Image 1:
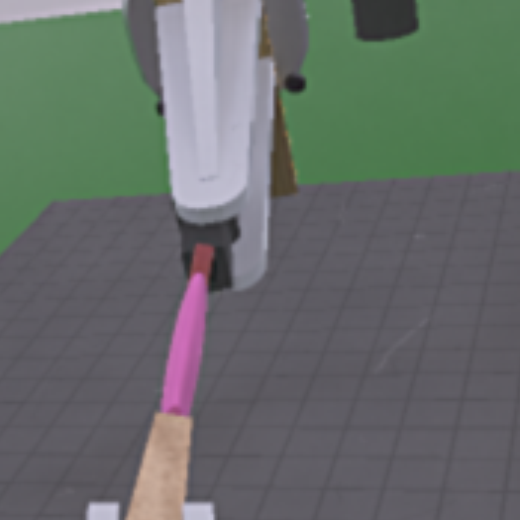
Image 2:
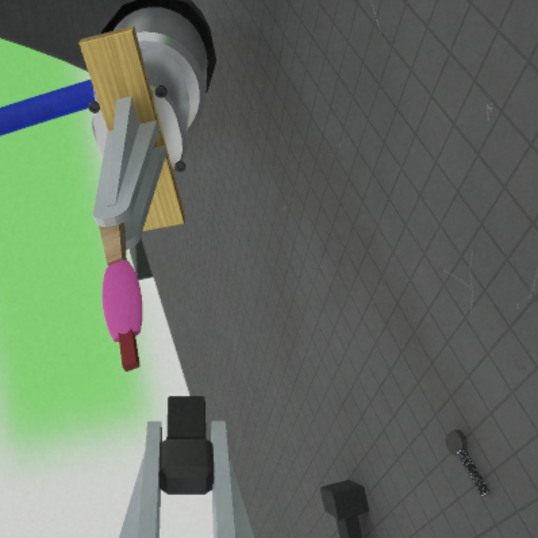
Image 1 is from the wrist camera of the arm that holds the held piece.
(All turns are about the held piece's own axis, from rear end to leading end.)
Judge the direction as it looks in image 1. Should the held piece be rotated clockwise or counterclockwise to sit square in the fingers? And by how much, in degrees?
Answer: Counterclockwise, 7°
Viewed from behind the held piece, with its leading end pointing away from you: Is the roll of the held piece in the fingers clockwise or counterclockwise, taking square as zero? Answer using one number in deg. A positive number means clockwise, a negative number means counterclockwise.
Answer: 7
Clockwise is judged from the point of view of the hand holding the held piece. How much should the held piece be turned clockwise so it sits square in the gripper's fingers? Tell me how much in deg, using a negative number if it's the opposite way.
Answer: -7
